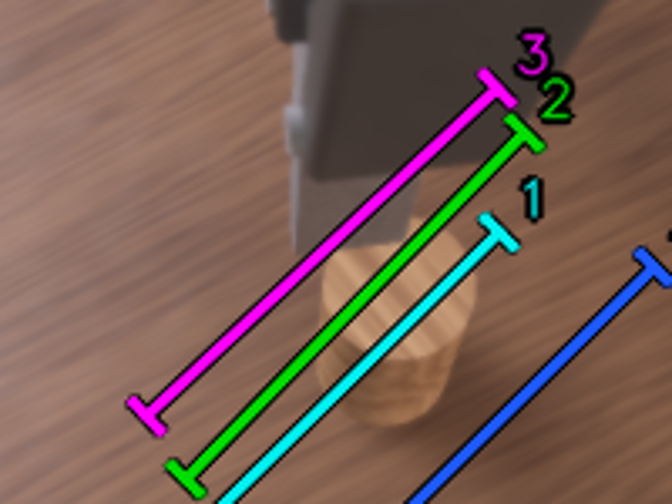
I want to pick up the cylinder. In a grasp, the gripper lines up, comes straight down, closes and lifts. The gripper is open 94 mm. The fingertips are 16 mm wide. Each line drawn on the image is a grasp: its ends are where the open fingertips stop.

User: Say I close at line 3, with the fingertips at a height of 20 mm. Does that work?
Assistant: No.
